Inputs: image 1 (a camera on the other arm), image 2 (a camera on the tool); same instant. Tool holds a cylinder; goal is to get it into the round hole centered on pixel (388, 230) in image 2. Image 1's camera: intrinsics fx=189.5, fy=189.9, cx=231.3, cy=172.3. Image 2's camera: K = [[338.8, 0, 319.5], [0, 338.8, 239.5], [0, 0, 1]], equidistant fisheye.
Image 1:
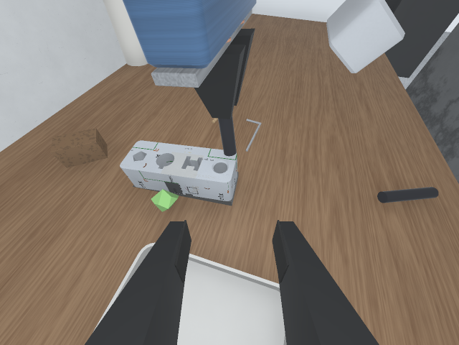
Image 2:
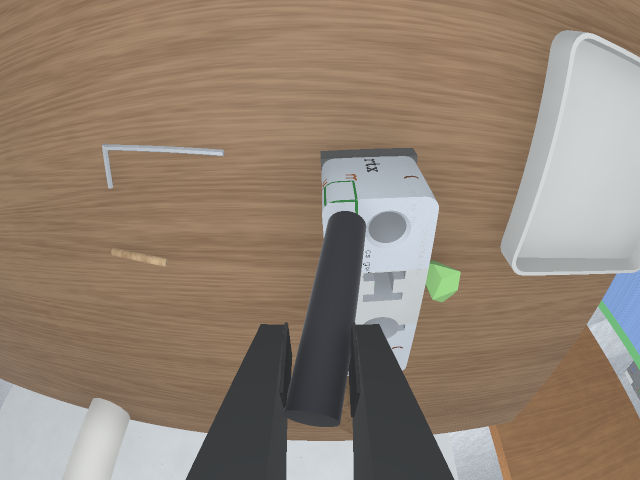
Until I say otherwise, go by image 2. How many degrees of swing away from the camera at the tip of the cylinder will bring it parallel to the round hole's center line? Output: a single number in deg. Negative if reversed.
5

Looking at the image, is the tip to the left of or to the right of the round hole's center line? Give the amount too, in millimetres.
Left, 13 mm

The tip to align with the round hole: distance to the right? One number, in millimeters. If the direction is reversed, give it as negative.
13

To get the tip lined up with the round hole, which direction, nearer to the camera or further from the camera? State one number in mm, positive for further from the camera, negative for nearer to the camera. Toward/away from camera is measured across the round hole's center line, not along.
9

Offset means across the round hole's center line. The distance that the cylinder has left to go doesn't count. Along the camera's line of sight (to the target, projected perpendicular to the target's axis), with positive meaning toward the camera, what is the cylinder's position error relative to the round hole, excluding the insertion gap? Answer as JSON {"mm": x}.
{"mm": 9}
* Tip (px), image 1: [230, 152]
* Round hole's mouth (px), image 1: [220, 166]
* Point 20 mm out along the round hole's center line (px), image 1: [218, 152]
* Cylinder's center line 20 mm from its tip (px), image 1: [227, 134]
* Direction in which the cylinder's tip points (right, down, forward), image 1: [0.11, 0.76, 0.64]
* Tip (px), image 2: [346, 225]
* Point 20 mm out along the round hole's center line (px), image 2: [398, 268]
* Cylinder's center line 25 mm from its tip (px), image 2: [336, 286]
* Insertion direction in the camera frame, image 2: [0.00, -0.61, 0.79]
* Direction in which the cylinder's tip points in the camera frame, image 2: [0.17, -0.70, 0.69]
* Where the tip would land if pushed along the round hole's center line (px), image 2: [345, 216]
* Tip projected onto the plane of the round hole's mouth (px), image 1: [230, 156]

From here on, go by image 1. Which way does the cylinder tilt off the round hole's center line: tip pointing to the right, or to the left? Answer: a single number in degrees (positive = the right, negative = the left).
3
